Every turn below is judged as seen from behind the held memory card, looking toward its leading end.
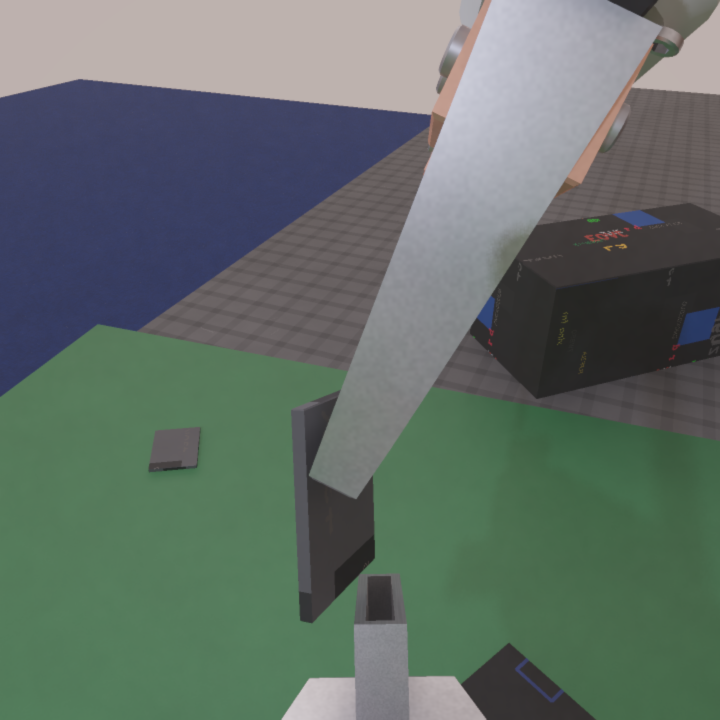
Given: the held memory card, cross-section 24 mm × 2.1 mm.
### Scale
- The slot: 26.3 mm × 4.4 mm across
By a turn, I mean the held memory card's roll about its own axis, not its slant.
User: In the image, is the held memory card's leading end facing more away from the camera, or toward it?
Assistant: Away

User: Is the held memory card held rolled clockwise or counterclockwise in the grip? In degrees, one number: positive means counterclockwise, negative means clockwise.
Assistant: -20

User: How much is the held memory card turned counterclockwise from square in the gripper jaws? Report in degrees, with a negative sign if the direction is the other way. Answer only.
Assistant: -20
